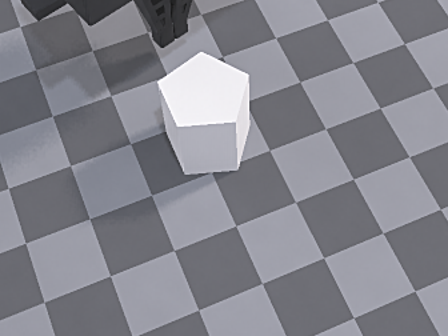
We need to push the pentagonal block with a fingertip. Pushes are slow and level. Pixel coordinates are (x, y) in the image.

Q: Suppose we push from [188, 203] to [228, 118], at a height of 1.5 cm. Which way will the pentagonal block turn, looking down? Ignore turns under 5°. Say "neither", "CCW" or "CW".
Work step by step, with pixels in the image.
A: In the image, it goes mostly up.
The center of mass is at [206, 117]. Projected to the push's height, it's at [207, 124].
The push's line passes right of the center of mass.
Pushing up, right of the center of mass, turns it counterclockwise.
Answer: CCW
